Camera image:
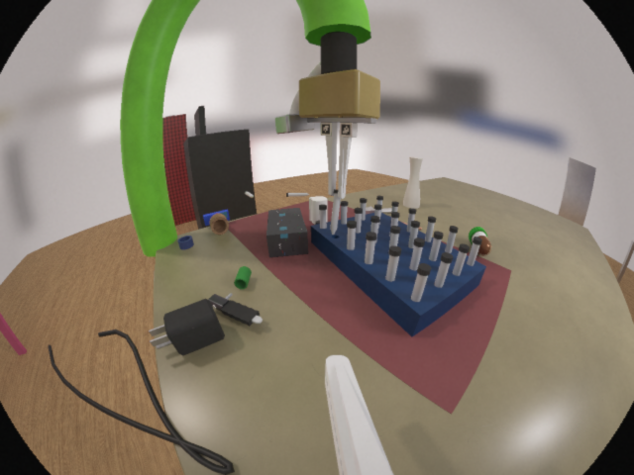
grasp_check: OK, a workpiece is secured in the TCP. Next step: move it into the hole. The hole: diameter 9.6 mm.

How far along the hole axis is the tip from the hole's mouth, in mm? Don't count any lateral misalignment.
1.6 mm
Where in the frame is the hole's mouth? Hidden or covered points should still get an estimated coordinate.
(335,236)
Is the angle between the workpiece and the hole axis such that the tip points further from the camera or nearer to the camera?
nearer
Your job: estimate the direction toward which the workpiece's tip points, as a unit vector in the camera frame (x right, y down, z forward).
[-0.11, 0.98, 0.16]
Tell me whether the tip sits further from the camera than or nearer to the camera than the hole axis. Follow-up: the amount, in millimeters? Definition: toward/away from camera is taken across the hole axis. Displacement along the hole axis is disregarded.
Can't tell exactly from this view: somewhere between 3.0 mm nearer and 10.0 mm further. I'd look again from closer, or from another side.
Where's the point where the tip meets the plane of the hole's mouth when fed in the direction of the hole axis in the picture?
(332,235)
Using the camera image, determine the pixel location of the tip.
(332,234)
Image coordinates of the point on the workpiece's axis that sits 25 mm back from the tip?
(335,215)
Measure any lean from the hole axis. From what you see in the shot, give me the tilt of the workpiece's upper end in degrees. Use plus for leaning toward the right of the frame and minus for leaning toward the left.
6°
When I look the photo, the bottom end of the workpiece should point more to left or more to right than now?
right
